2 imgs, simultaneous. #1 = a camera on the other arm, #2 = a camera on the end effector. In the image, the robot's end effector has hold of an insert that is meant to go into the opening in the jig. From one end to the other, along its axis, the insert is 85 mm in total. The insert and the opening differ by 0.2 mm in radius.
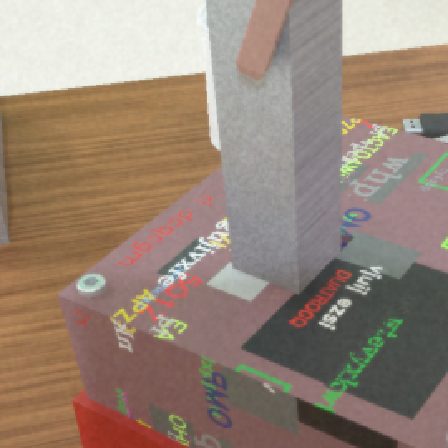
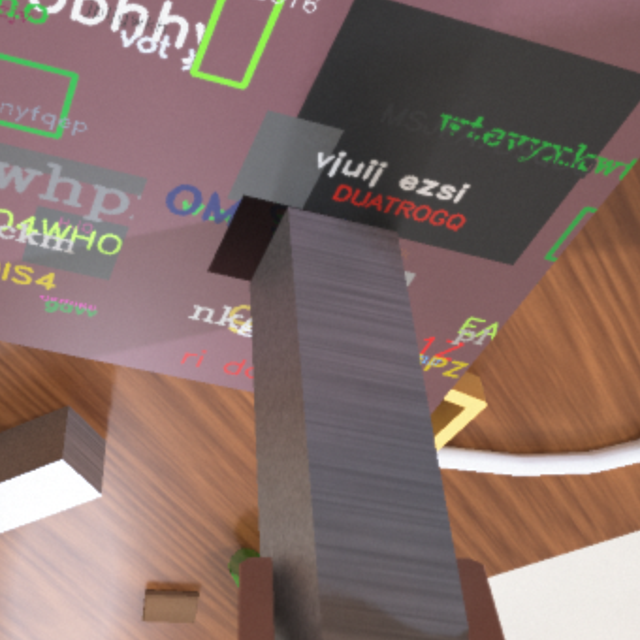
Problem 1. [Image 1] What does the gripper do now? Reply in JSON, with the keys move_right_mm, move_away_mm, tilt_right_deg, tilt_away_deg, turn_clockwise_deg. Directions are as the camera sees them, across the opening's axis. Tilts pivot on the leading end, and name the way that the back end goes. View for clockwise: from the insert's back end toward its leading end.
{"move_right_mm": 3.6, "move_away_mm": 5.8, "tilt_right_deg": -1, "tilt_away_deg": 2, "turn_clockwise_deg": 0}

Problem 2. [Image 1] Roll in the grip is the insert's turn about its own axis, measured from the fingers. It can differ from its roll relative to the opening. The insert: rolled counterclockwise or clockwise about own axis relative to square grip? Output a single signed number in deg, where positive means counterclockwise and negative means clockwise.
-19
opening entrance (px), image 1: [301, 245]
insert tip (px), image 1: [286, 259]
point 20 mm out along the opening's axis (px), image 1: [297, 170]
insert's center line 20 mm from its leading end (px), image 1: [283, 184]
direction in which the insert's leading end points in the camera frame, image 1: [0.03, 0.71, 0.70]
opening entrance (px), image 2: [279, 247]
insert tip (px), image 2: [321, 258]
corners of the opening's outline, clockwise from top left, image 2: [243, 194], [356, 222], [313, 295], [206, 271]
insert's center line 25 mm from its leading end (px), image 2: [335, 388]
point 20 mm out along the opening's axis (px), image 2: [282, 350]
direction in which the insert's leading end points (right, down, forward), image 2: [-0.02, -0.69, 0.72]
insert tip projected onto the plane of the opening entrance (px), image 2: [321, 255]
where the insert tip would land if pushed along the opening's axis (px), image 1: [287, 261]

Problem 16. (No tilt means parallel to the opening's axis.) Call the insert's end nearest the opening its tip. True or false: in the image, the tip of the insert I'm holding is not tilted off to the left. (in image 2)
False

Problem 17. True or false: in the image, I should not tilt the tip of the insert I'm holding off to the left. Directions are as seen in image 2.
True
